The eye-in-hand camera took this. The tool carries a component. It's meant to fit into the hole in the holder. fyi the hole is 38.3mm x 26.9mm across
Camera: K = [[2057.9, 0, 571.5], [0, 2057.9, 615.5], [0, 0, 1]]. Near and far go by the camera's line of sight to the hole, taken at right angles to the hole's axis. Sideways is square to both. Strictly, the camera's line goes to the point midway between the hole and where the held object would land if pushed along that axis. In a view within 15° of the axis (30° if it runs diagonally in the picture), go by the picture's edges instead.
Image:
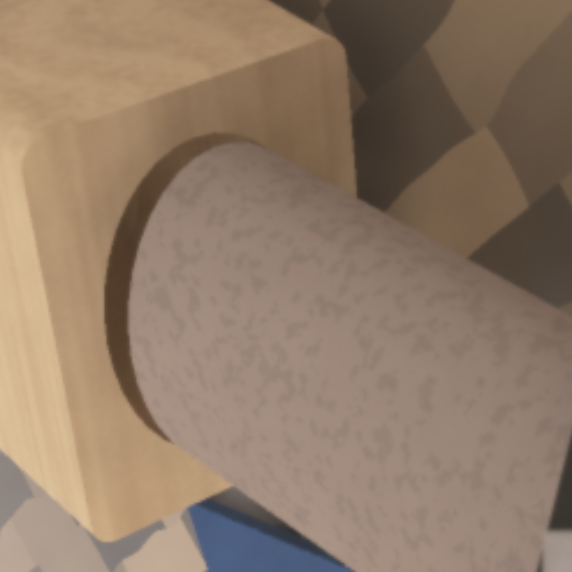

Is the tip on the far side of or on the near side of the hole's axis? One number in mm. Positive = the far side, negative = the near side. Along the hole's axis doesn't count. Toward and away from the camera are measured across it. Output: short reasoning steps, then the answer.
Tip at (233, 308), hole at (216, 298)
Gap along the axis ≈ 7.5 mm
Pushed straight in, it lands at (194, 279)
Its miss has a component of 29.0 px to the near side
Scale that way ≈ 7.21 px/mm
Offset = 29.0 / 7.21 = 4.0 mm
So: -4.0

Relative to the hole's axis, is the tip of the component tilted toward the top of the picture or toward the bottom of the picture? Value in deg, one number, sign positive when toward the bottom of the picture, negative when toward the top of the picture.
+3

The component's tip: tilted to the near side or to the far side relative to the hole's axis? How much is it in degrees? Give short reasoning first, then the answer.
If it were straight, the component would be seen about 42° from end-on
It's seen about 45° from end-on
Its rear end leans 45 - 42 = 3° to the far side, so its tip points to the near side
So: 3° to the near side

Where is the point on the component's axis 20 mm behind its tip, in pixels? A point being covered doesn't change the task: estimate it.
(357, 387)

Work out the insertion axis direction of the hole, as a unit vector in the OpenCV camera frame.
[-0.65, -0.50, 0.58]

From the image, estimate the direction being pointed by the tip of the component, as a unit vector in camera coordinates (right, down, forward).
[-0.70, -0.47, 0.54]
